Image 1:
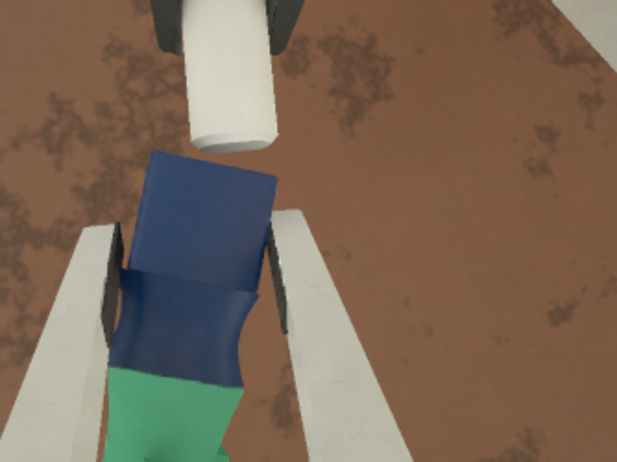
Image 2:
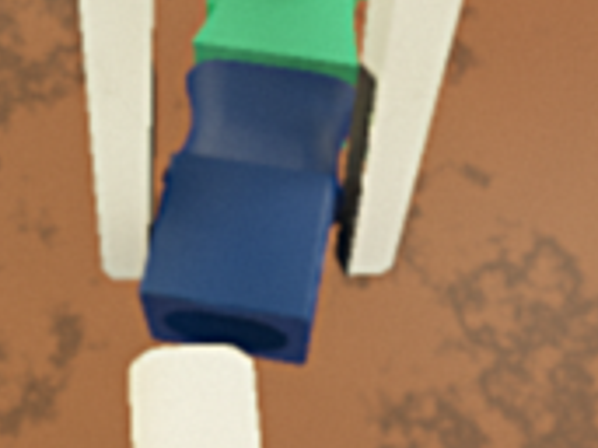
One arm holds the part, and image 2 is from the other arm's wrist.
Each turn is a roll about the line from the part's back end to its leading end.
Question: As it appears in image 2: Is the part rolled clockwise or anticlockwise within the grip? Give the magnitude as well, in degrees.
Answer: anticlockwise, 9 deg

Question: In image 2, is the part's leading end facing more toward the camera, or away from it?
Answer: toward
